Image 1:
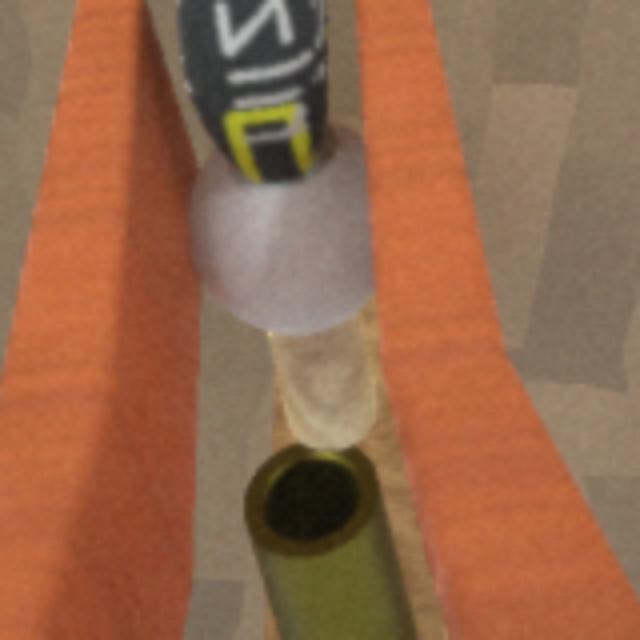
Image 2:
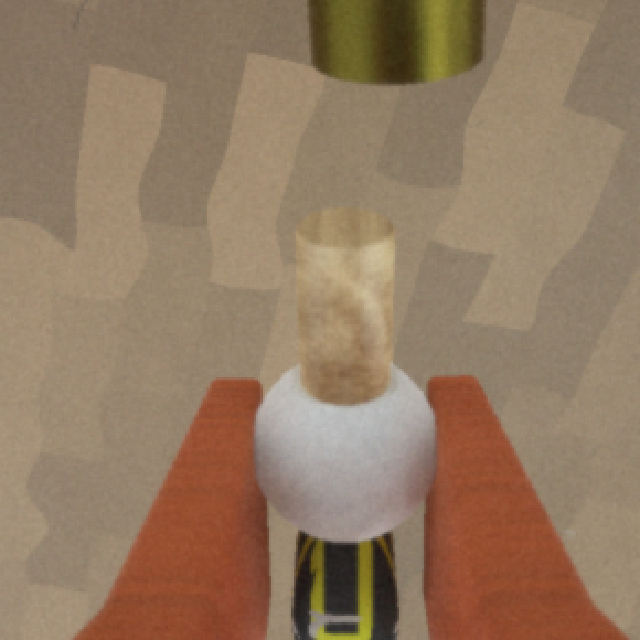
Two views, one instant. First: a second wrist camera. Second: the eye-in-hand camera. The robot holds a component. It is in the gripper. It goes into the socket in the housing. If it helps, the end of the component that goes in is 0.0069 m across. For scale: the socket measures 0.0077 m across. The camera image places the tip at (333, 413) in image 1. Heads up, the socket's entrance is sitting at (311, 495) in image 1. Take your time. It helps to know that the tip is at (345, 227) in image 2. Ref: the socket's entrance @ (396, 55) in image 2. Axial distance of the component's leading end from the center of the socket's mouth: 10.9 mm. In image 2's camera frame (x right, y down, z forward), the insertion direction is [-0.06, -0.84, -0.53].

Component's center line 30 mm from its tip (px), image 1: (269, 96)
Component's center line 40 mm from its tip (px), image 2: (345, 624)
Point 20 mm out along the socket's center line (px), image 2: (401, 313)
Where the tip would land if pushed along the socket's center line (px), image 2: (336, 72)
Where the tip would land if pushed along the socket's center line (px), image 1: (360, 517)
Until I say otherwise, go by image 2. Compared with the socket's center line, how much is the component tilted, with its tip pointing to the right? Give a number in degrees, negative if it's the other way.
3
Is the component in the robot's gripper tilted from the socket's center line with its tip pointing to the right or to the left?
Right
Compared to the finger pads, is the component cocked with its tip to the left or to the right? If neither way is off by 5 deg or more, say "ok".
ok
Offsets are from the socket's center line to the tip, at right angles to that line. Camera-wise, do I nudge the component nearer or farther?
farther
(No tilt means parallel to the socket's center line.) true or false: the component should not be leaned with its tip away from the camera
true
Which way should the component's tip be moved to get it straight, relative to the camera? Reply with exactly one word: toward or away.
toward
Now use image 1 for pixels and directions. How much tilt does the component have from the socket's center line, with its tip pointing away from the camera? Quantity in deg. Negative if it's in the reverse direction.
3
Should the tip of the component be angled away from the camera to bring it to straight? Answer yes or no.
no
